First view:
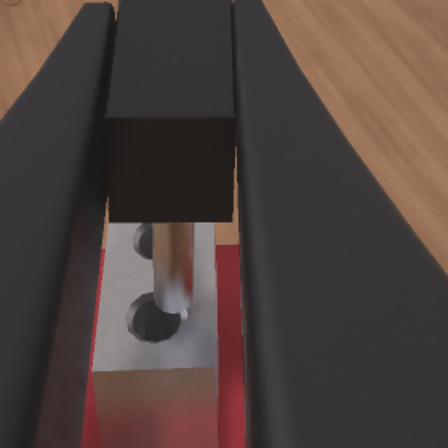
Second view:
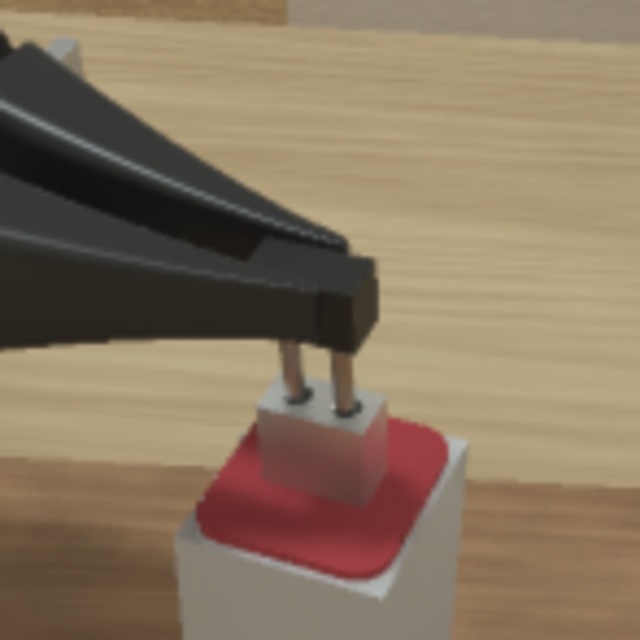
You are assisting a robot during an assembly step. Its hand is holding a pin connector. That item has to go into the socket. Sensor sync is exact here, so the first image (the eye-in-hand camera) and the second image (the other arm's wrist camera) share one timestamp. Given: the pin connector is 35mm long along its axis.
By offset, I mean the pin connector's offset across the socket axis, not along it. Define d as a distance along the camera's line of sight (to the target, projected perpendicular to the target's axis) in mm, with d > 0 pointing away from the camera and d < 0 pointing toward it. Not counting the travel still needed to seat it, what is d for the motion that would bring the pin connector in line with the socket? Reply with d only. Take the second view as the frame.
2.2
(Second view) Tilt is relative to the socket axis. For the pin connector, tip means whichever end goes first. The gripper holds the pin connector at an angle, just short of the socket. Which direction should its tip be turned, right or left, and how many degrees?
Left, 2.0 degrees
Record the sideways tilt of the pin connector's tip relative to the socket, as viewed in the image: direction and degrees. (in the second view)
Right, 2.0°
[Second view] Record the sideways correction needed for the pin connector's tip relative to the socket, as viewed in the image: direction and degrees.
Left, 2.0°
